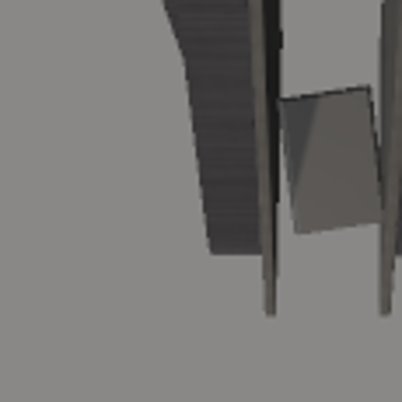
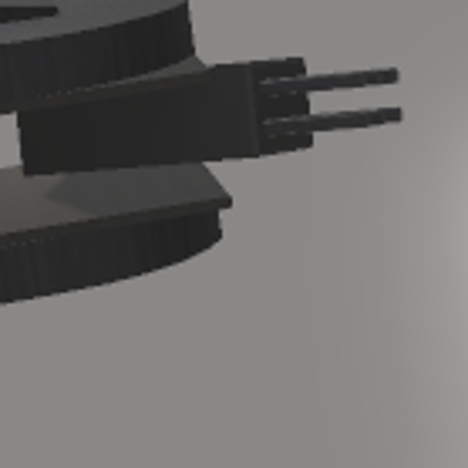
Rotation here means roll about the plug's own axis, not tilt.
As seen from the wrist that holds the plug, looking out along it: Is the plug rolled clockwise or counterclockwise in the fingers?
Counterclockwise

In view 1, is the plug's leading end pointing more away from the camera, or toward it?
Away
